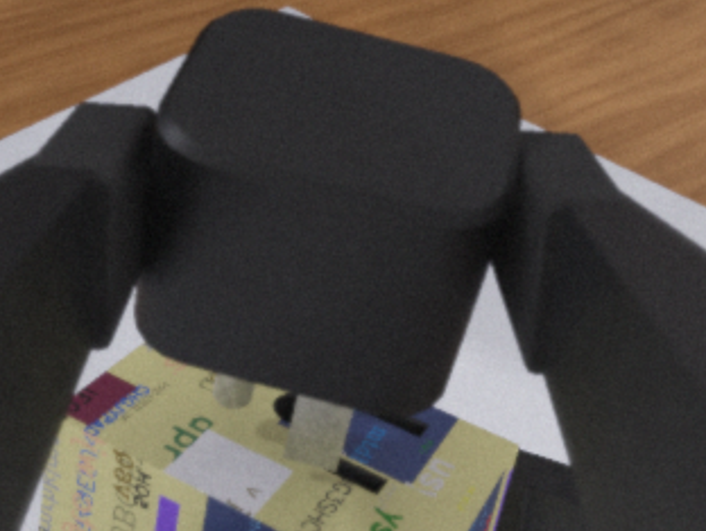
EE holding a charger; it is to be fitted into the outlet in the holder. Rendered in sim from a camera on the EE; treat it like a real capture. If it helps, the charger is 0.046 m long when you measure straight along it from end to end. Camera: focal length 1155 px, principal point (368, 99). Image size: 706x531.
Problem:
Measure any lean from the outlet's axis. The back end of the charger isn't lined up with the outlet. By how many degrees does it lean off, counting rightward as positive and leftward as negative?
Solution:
+2°

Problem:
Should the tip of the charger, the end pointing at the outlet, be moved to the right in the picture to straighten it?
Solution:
Yes

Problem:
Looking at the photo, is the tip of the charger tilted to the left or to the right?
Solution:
To the left.

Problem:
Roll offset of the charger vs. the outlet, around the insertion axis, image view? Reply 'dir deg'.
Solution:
ccw 19

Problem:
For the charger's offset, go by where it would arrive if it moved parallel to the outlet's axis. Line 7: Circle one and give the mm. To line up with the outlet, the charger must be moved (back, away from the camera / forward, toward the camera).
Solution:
Back, away from the camera, 3.6 mm

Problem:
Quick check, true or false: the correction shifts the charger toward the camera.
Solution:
False

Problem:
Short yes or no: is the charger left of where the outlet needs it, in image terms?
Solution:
Yes

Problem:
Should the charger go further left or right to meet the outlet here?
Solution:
right

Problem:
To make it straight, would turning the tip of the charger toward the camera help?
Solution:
Yes

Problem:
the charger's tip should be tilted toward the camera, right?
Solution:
yes
